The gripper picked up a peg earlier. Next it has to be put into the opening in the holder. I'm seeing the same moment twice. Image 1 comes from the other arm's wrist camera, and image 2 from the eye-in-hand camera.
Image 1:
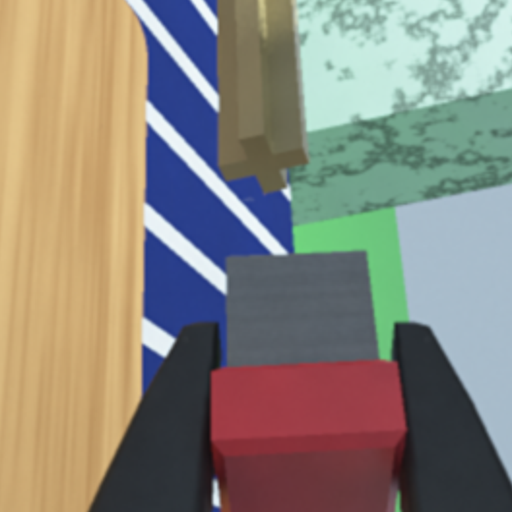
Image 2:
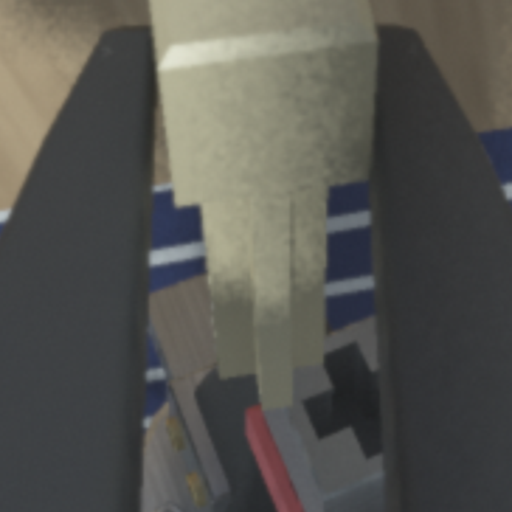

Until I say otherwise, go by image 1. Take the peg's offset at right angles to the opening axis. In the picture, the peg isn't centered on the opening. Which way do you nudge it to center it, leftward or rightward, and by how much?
Rightward, 3 mm

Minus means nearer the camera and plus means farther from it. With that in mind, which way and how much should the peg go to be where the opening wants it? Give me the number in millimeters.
+9 mm

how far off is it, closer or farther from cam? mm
closer, 9 mm
